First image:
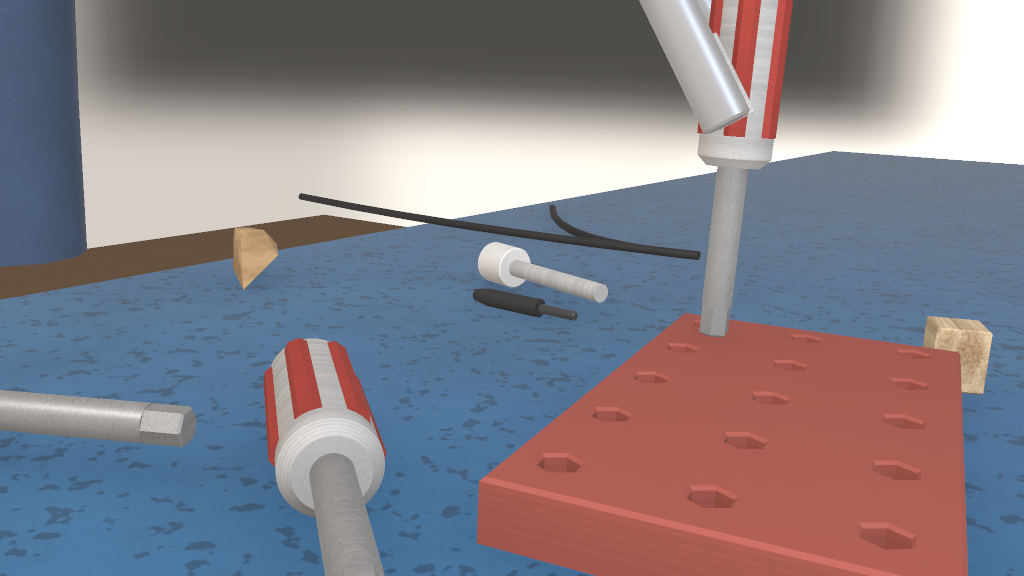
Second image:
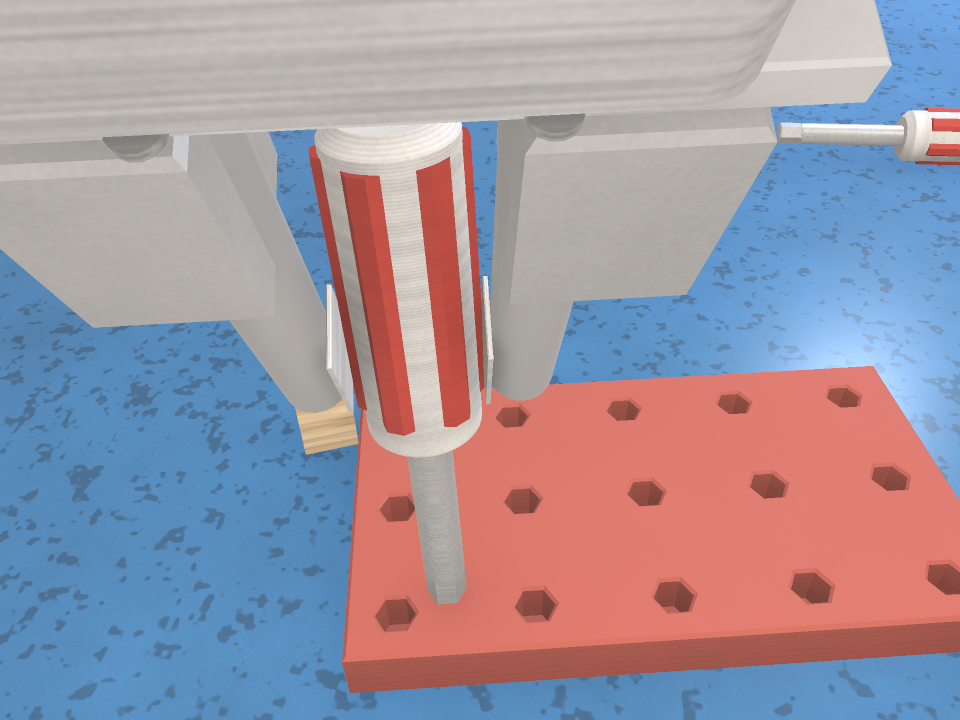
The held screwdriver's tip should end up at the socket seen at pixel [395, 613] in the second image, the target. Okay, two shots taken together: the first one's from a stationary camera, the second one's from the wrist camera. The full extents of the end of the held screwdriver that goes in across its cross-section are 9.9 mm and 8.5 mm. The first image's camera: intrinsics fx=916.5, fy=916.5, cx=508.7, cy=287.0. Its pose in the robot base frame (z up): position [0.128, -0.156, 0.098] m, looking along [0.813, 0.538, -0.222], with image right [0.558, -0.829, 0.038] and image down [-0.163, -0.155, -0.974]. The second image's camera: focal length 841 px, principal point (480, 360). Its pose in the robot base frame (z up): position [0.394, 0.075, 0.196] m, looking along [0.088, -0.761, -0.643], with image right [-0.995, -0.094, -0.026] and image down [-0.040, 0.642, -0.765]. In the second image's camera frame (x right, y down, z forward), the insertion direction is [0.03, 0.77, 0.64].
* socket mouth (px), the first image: (706, 324)
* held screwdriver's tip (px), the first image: (713, 334)
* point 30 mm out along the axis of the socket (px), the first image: (714, 241)
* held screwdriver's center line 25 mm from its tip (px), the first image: (721, 262)
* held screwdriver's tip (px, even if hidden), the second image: (447, 590)
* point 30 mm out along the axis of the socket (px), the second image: (382, 536)
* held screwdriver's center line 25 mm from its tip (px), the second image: (439, 526)
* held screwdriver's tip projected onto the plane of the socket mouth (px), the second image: (447, 591)
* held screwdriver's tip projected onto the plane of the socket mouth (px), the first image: (713, 334)
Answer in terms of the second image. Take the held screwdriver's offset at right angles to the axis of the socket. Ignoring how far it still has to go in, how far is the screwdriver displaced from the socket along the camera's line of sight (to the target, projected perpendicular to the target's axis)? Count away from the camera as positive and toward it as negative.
+4.0 mm
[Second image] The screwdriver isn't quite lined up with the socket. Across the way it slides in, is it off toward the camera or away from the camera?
away
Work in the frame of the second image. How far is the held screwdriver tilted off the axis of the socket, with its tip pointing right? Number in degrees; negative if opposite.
1.4
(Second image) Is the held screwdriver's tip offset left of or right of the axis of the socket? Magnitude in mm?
13.6 mm right
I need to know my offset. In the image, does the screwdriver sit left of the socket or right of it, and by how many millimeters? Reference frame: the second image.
Right of it, 13.6 mm
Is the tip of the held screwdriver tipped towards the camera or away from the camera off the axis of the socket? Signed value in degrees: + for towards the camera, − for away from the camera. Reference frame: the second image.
1.3
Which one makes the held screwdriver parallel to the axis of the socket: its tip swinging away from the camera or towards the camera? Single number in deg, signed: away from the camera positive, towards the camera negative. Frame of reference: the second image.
1.3
